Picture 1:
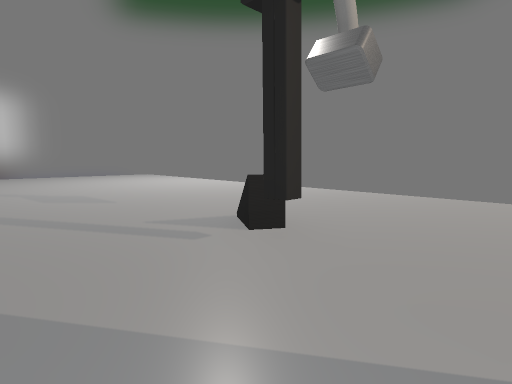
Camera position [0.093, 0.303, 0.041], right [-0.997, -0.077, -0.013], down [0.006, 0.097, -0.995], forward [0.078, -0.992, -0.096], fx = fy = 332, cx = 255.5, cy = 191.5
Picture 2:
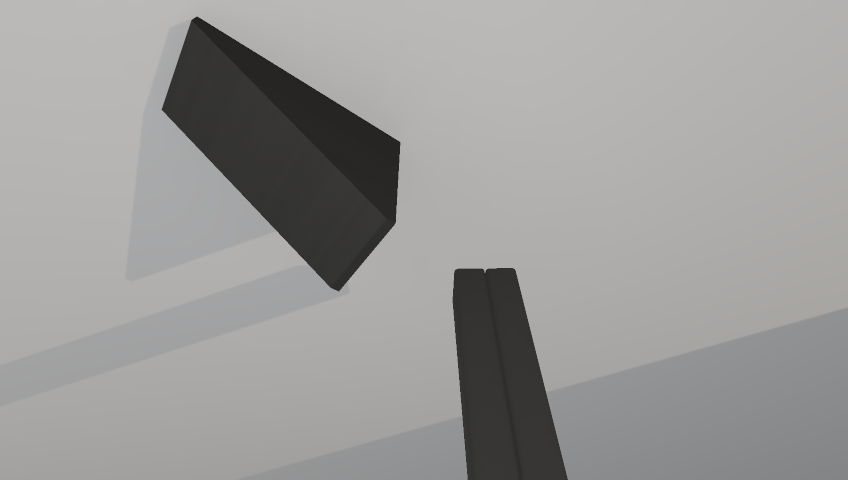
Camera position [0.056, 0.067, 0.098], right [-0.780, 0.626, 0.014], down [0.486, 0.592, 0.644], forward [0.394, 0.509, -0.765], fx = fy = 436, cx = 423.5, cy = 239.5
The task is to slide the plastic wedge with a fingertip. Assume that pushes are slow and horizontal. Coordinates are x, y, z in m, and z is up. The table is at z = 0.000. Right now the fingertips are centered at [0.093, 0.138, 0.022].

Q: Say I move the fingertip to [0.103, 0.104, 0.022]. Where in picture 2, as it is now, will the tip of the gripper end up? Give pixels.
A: [357, 221]

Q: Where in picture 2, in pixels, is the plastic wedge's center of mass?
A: [305, 162]

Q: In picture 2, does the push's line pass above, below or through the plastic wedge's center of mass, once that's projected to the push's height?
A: Through it

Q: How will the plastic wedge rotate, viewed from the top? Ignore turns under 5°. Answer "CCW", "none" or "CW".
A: none

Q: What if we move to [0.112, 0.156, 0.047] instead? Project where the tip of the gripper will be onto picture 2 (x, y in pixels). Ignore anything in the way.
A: [472, 432]

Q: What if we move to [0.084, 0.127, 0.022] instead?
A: [490, 241]
